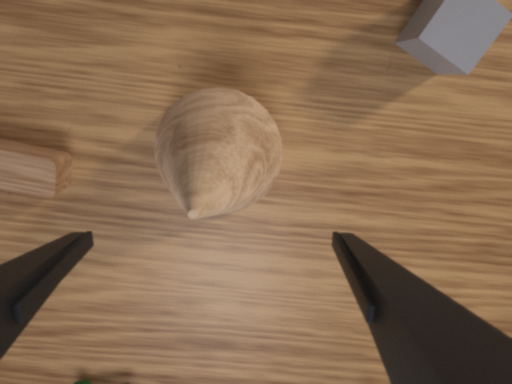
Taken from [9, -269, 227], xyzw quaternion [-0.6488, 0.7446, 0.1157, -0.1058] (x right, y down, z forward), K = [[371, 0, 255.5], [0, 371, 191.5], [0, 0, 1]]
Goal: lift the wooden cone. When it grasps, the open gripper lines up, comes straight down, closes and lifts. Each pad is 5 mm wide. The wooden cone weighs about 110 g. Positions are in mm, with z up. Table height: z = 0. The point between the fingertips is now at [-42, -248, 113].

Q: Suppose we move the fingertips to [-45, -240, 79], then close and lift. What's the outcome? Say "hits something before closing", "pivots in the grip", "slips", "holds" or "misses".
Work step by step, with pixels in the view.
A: Open fingertips: [109, 212] and [297, 212]
Their height above the table: 79 mm
Way in: clear.
The fingers overlap it by 13 mm from their tips.
They meet a corner or a slope.
That's too steep for friction to hold.
Answer: slips
